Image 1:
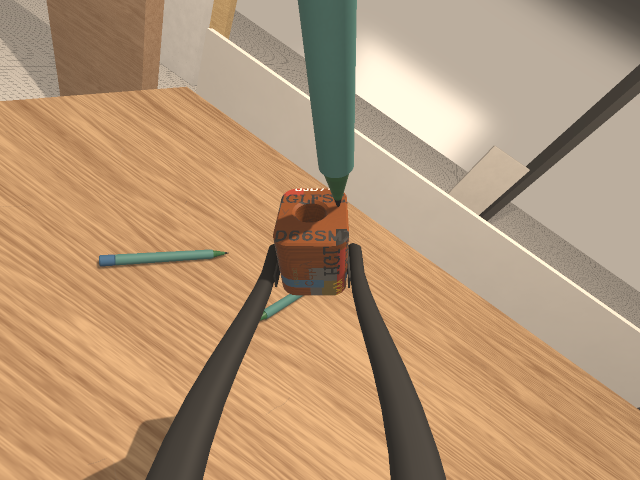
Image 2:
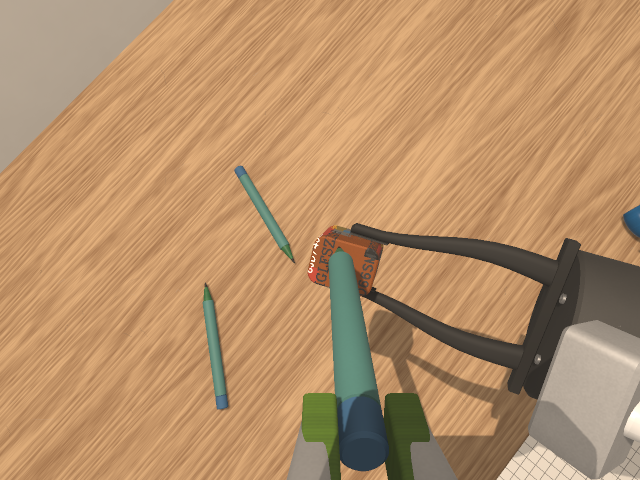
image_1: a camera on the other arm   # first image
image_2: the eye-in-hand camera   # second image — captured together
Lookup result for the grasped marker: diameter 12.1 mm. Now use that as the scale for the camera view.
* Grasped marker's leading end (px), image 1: [338, 205]
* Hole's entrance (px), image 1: [310, 210]
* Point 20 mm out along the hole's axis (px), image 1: [307, 165]
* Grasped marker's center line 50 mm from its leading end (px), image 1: [331, 81]
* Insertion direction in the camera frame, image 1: [0.03, 0.73, 0.69]
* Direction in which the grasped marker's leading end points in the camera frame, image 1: [0.09, 0.53, 0.84]
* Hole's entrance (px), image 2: [339, 267]
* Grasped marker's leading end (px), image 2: [338, 247]
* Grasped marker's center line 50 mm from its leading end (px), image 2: [343, 288]
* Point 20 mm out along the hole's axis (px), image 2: [332, 279]
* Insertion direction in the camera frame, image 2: [0.23, -0.23, 0.95]
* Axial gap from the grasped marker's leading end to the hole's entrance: 0.3 mm
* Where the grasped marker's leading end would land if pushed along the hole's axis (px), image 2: [339, 247]
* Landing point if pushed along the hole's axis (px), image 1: [338, 206]
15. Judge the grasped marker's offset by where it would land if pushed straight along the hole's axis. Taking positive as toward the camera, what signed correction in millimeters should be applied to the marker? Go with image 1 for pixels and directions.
+2.4 mm
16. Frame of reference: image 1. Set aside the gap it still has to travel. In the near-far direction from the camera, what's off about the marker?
It's too far from the camera.
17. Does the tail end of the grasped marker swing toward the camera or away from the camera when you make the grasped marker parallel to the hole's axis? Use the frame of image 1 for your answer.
Away
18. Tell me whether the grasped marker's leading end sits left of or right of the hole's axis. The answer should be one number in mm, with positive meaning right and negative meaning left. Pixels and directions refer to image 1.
11.2
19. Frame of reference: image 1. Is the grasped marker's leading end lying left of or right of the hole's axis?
Right
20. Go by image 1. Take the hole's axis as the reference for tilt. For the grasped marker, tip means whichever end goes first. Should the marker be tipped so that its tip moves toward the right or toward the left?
Its tip should move toward the left.
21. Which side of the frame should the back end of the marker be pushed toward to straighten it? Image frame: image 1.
Right
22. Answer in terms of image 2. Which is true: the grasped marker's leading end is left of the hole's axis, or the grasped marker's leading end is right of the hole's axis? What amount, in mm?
Left, 0.4 mm
